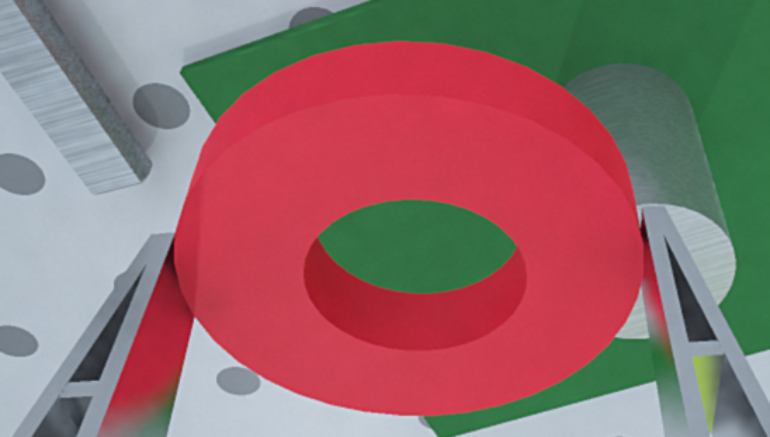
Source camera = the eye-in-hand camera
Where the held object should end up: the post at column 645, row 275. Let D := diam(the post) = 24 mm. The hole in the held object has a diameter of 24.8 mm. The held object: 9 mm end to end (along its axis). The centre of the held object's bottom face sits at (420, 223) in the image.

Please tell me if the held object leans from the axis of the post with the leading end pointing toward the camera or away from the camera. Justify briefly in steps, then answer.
If it were straight, the held object would be seen about 40° from end-on
It's seen about 44° from end-on
Its back end leans 44 - 40 = 4° away from the camera, so its leading end points toward the camera
So: toward
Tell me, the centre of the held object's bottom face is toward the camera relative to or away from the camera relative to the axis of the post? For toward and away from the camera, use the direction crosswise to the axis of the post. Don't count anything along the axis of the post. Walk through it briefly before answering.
Leading end at (420, 223), post at (645, 275)
Gap along the axis ≈ 2.3 mm
Pushed straight on, it lands at (421, 211)
Its miss has a component of 75.7 px toward the camera
Scale that way ≈ 5.99 px/mm
Offset = 75.7 / 5.99 = 12.6 mm
So: toward
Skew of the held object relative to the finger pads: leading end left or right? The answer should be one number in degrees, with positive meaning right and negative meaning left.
0
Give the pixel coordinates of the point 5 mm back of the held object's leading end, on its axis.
(418, 253)
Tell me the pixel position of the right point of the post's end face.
(735, 270)
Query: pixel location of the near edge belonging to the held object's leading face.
(389, 40)
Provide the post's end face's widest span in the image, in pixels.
182 px
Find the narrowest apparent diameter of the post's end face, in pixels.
133 px
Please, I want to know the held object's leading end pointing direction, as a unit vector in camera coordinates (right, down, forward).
[-0.08, -0.68, 0.73]
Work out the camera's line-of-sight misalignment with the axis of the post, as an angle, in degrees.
43°
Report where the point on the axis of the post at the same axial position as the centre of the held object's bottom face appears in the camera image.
(647, 287)
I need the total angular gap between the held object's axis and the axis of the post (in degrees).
4°
